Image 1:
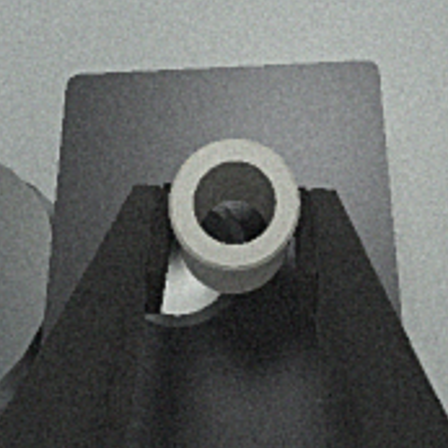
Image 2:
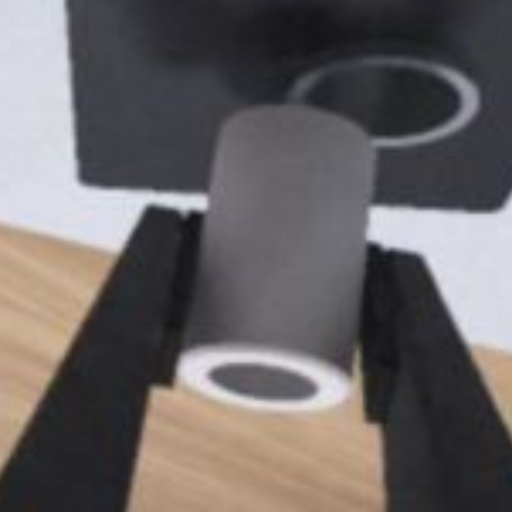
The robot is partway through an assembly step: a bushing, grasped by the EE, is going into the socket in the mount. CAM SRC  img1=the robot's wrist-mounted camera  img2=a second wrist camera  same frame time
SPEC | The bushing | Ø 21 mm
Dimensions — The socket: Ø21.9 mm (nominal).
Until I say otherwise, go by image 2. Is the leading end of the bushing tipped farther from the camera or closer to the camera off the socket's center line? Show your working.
If it were straight, the bushing would be seen about 65° from end-on
It's seen about 62° from end-on
Its back end leans 65 - 62 = 3° closer to the camera, so its leading end points farther from the camera
Answer: farther
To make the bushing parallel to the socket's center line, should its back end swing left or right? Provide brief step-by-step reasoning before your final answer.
Leading end at (298, 145)
30 mm back along its center line: (265, 370)
If it were straight, that would be at (291, 376)
The difference has a component of 25.7 px left
At about 8.41 px/mm, that's 25.7 / 8.41 = 3.1 mm
Its back end leans asin(3.1 / 30) = 6° that way, so its leading end points right
Answer: right
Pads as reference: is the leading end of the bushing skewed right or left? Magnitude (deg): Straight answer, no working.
0 degrees
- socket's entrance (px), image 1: (180, 255)
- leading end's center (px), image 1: (233, 236)
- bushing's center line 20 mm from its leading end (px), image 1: (234, 215)
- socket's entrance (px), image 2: (382, 104)
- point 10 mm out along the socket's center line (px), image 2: (383, 172)
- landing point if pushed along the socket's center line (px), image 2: (299, 105)
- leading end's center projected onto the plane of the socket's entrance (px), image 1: (236, 242)
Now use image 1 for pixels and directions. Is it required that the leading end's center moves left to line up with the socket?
yes
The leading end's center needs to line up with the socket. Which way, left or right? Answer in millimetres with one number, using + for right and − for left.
-11.1
